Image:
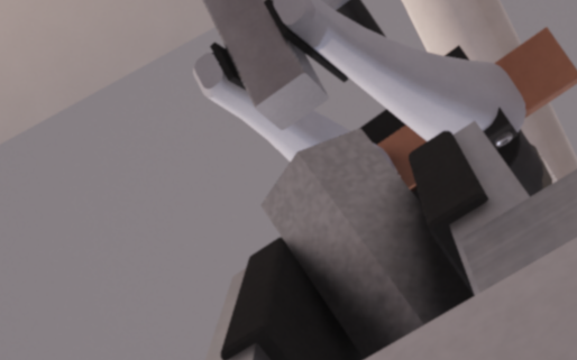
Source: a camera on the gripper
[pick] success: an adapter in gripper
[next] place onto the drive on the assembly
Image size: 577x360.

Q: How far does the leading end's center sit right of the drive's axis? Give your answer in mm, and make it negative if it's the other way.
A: -2.0
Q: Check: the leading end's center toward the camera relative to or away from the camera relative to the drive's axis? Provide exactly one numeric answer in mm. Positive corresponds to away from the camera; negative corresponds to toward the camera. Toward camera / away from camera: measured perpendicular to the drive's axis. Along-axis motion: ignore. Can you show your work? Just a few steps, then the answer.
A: Leading end at (321, 180), drive at (293, 102)
Gap along the axis ≈ 24.5 mm
Pushed straight on, it lands at (271, 81)
Its miss has a component of 29.0 px toward the camera
Scale that way ≈ 2.96 px/mm
Offset = 29.0 / 2.96 = 9.8 mm
Final answer: -9.8
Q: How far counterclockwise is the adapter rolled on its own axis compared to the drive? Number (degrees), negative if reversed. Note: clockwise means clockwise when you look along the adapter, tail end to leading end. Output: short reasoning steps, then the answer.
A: Across its leading end, its midline runs from (273, 216) to (369, 142)
Matched to the drive, that would run from (276, 218) to (367, 140)
So it's rolled about 6° clockwise
Final answer: -6
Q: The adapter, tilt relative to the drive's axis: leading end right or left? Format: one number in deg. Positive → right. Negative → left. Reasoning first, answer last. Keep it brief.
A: Leading end at (321, 180)
30 mm back along its center line: (414, 306)
If it were straight, that would be at (393, 321)
The difference has a component of 25.6 px right
At about 6.03 px/mm, that's 25.6 / 6.03 = 4.2 mm
Its tail end leans asin(4.2 / 30) = 8° that way, so its leading end points left
Final answer: -8
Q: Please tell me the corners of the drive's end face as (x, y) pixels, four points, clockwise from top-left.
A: (253, 107), (304, 71), (330, 98), (282, 131)
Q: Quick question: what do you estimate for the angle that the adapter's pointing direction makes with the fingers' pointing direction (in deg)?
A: 48 degrees
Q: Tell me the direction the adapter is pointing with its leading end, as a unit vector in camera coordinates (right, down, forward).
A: [-0.51, -0.74, 0.43]
